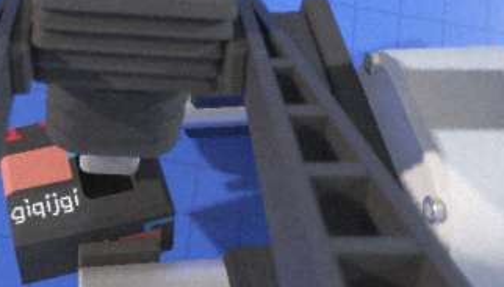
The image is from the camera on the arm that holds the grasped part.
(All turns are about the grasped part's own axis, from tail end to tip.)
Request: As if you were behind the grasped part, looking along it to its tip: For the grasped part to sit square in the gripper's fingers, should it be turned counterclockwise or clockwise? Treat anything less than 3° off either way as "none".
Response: none
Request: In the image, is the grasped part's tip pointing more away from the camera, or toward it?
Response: away
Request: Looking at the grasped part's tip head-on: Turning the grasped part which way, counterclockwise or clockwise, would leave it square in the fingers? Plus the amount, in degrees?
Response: 0°
